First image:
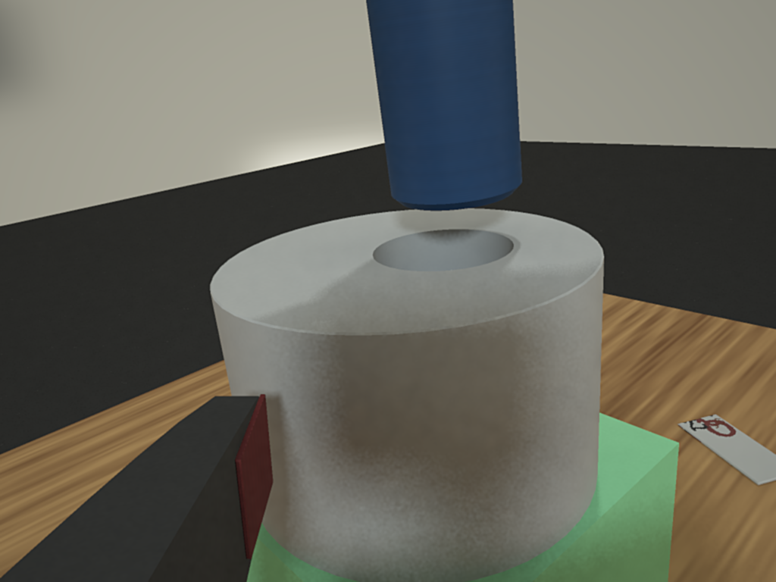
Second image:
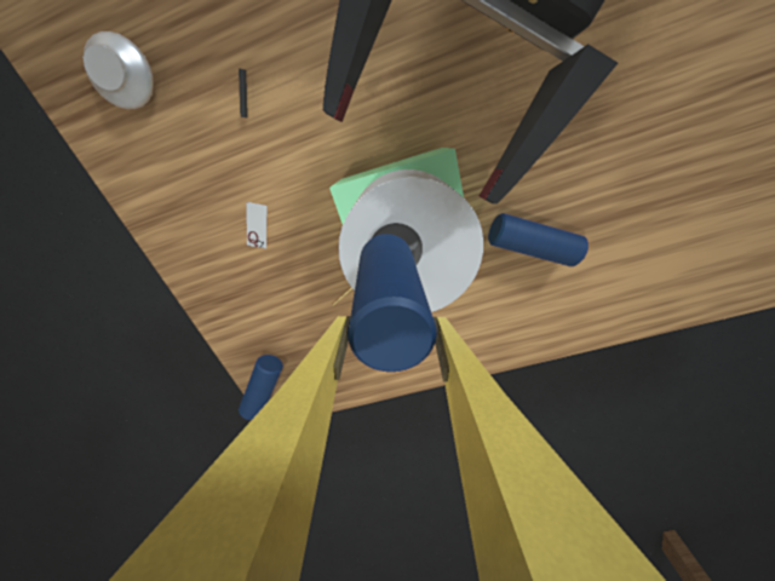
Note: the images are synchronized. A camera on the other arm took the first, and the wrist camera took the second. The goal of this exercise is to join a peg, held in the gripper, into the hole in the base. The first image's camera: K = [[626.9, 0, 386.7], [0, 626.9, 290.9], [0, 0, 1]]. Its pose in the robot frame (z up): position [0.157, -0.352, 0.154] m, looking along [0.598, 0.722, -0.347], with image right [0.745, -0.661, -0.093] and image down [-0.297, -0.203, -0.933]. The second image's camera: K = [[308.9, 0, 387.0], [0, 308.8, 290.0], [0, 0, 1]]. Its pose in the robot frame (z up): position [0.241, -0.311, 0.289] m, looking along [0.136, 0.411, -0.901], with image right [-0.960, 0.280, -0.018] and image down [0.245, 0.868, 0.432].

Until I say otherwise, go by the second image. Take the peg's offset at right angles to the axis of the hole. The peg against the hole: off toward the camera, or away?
away
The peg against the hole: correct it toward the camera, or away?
toward the camera
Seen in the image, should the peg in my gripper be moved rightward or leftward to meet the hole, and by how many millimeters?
Rightward, 5.5 mm
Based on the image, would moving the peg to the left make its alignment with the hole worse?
Yes
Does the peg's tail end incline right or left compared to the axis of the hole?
right
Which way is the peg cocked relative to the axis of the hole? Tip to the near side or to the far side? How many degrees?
far side, 1 deg
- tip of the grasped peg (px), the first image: (456, 194)
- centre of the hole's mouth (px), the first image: (442, 248)
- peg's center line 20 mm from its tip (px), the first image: (448, 104)
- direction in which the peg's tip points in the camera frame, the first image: [0.13, 0.92, 0.38]
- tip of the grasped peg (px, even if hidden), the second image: (386, 258)
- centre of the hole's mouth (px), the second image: (395, 249)
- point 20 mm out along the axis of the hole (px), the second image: (396, 261)
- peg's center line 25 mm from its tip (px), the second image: (387, 275)
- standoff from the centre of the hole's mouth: 11.2 mm
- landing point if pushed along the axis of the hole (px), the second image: (386, 252)
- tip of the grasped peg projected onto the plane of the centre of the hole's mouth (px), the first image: (459, 241)
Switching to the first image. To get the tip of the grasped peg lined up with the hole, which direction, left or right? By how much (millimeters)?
left, 4.0 mm
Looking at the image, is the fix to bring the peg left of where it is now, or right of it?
The fix is to bring it left.
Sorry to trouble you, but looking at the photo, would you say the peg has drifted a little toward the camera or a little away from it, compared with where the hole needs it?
away
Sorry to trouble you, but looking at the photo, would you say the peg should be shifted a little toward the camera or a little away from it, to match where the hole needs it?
toward
